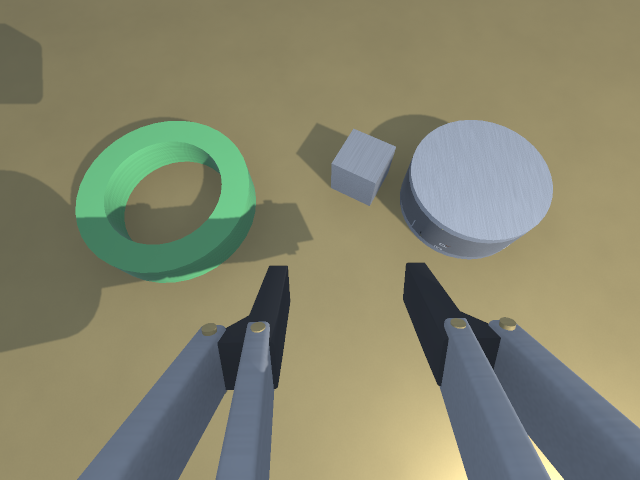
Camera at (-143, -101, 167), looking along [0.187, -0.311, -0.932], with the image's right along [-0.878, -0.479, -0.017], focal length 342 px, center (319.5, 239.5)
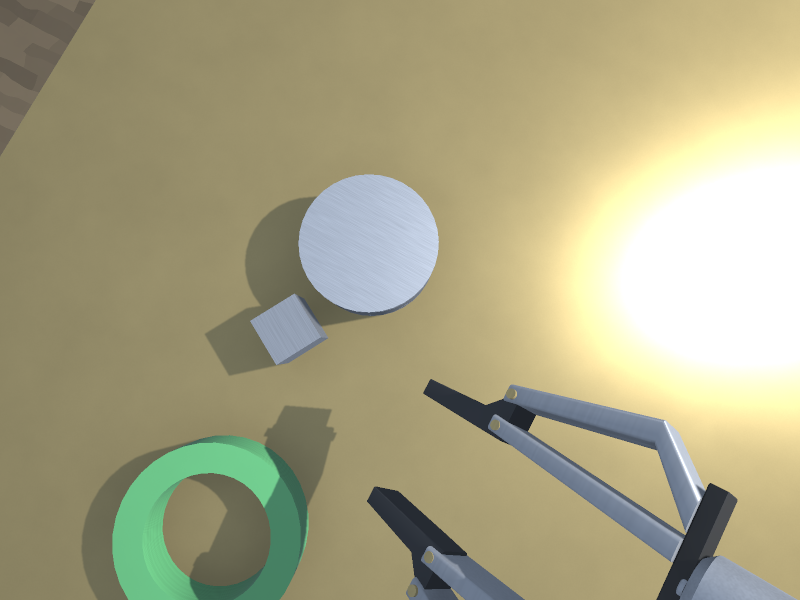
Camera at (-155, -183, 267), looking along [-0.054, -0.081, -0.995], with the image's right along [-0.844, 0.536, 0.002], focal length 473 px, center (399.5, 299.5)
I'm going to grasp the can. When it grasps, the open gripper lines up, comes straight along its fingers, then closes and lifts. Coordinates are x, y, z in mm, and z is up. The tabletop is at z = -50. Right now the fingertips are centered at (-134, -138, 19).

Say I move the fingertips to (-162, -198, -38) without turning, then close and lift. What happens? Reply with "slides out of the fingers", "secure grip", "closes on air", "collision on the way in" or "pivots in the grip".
collision on the way in

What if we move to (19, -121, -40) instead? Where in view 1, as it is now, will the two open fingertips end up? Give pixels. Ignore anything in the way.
(89, 222) and (165, 220)

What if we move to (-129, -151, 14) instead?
(296, 258) and (405, 256)

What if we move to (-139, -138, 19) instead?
(298, 289) and (414, 287)

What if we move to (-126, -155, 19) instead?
(292, 244) and (403, 242)

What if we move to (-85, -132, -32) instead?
(223, 275) and (307, 273)

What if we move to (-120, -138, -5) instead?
(271, 283) and (369, 281)

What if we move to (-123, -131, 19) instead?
(261, 286) and (376, 284)
